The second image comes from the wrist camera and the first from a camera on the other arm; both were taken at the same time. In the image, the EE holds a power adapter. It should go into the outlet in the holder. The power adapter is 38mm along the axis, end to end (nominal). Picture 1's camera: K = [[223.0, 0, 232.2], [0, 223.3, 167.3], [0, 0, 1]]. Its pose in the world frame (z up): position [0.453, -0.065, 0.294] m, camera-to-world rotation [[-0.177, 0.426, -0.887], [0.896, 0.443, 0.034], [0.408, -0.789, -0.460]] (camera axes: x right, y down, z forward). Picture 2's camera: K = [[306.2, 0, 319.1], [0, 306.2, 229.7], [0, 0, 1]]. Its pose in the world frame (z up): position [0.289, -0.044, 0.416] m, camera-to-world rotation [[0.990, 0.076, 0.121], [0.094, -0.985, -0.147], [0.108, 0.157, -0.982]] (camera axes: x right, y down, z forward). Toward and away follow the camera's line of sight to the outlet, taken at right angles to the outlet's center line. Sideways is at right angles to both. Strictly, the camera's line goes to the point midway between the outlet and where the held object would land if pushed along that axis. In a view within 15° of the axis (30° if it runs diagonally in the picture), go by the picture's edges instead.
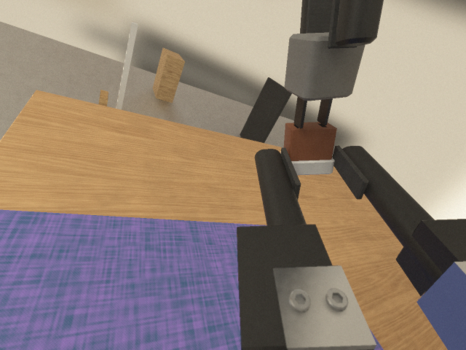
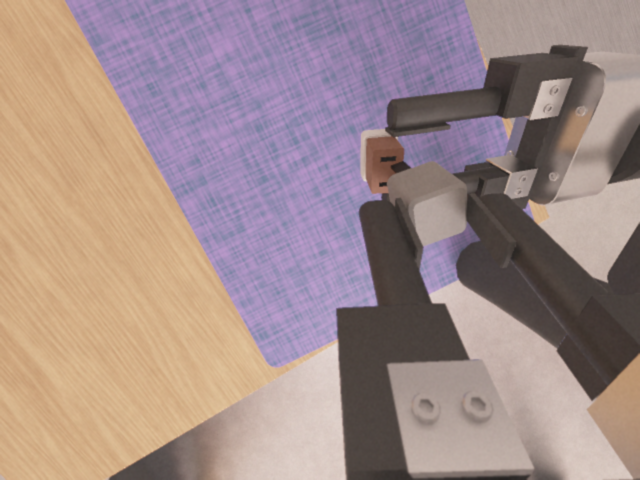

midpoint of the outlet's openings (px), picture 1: [309, 125]
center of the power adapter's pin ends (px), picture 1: [310, 124]
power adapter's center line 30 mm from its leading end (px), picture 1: [322, 56]
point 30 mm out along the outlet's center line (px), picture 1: [317, 60]
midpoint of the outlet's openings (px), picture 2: [387, 171]
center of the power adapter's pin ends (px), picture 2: [398, 176]
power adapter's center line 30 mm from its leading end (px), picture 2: [430, 208]
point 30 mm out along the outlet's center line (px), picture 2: [405, 204]
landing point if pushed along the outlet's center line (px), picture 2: [397, 174]
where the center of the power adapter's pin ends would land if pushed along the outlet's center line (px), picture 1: [309, 128]

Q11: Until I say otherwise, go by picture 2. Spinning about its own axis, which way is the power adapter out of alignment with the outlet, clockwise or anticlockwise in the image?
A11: It's out anticlockwise.

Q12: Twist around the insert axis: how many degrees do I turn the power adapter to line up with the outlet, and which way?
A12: 13°, clockwise

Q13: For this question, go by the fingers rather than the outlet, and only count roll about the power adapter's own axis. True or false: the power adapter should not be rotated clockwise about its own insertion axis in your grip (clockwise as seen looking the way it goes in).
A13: False

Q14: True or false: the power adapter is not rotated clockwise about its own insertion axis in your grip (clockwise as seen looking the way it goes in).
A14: True

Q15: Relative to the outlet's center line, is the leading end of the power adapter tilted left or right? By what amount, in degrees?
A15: left, 7 degrees

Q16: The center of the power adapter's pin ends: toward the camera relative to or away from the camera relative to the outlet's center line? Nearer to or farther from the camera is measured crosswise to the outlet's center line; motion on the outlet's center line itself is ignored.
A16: away

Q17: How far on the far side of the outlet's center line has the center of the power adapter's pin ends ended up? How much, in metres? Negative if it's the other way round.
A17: 0.0040

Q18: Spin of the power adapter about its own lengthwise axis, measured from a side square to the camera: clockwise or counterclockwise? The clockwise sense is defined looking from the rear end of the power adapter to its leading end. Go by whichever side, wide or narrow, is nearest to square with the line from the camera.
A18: clockwise

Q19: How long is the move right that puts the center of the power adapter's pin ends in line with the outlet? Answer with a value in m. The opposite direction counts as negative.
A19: -0.0034

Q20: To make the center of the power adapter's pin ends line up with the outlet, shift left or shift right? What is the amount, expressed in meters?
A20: left, 0.0034 m
